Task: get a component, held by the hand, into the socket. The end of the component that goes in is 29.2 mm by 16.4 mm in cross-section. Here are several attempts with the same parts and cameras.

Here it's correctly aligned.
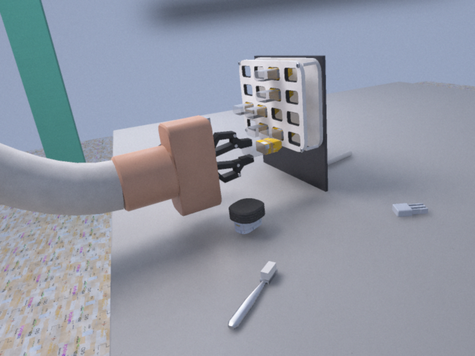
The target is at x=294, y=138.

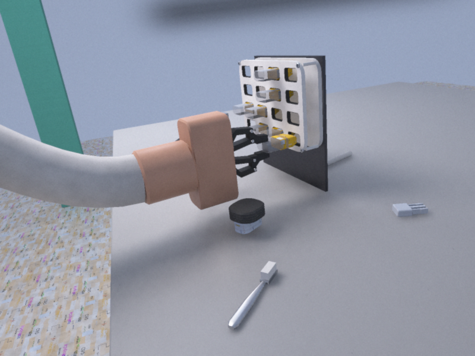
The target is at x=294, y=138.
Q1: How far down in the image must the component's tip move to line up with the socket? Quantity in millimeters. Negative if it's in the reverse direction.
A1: +0.6

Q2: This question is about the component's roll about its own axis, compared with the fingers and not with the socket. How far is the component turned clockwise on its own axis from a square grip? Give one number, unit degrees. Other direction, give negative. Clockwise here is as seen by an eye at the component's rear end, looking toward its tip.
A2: 0

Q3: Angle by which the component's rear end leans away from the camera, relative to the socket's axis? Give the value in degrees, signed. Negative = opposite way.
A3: 0
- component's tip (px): x=293, y=138
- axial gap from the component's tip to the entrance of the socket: 1.4 mm

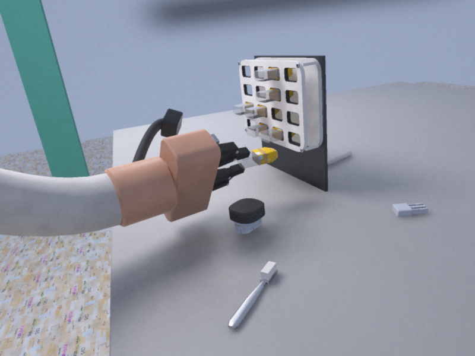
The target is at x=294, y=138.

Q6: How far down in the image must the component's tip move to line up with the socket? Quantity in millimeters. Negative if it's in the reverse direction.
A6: -13.1

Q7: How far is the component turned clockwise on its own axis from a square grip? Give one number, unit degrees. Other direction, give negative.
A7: -29

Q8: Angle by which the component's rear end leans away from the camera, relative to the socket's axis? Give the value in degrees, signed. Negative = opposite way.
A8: +9
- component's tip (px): x=275, y=152
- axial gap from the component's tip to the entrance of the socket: 44.2 mm

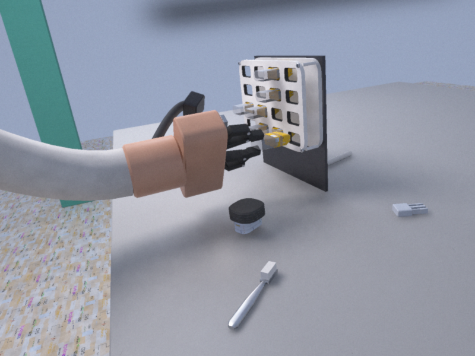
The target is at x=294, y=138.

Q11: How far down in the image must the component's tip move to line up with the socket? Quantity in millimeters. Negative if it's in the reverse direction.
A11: +5.9

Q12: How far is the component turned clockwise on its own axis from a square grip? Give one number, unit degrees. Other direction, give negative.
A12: -29

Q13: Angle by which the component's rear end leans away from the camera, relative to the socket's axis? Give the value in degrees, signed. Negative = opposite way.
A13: -4
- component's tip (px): x=286, y=136
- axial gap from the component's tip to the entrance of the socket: 11.5 mm

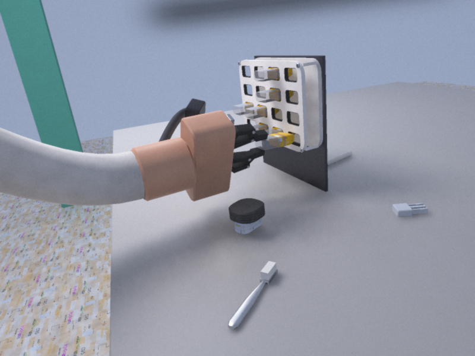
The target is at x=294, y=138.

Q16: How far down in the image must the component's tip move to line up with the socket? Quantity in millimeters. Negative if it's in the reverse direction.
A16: +3.8

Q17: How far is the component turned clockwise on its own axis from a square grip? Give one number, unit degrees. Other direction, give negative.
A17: -27

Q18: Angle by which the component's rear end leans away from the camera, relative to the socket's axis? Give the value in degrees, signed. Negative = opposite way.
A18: +2
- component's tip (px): x=291, y=137
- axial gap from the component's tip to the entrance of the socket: 1.1 mm

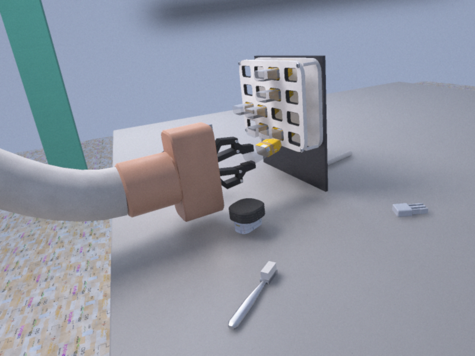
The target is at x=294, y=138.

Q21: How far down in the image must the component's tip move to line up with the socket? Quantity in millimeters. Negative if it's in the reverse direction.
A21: +1.7

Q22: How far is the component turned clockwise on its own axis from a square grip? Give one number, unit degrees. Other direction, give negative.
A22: -1

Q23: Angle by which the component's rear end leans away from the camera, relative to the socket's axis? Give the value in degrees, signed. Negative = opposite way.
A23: -1
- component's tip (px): x=277, y=142
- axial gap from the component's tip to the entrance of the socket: 27.0 mm

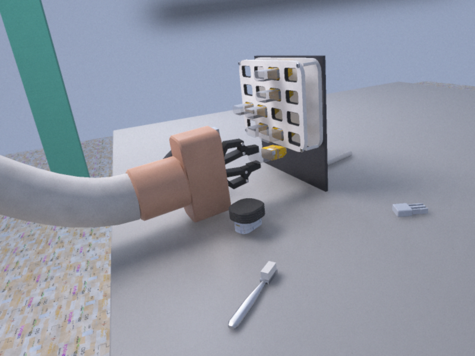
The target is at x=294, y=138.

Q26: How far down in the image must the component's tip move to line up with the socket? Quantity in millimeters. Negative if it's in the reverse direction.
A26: -11.8

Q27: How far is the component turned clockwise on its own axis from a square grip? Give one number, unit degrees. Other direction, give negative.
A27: -5

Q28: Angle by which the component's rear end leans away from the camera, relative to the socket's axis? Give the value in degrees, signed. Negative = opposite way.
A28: -5
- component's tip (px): x=282, y=149
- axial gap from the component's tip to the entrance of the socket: 11.9 mm

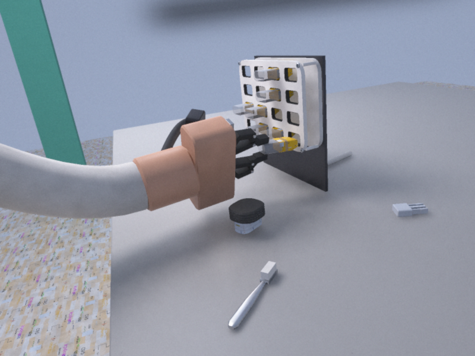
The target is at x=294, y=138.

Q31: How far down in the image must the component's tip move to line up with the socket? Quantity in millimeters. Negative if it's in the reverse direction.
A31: -5.5

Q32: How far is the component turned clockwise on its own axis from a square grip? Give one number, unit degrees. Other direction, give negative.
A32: -22

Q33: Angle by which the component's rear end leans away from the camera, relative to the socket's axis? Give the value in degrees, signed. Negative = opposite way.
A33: +9
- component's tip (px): x=295, y=142
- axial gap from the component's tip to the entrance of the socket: 3.0 mm
